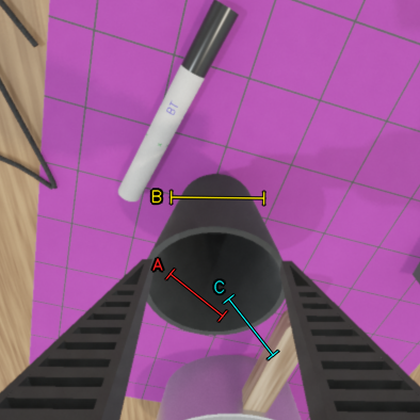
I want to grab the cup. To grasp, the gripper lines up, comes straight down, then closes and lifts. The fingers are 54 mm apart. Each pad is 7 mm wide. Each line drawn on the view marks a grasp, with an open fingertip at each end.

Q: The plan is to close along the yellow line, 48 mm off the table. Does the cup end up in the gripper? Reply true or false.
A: false
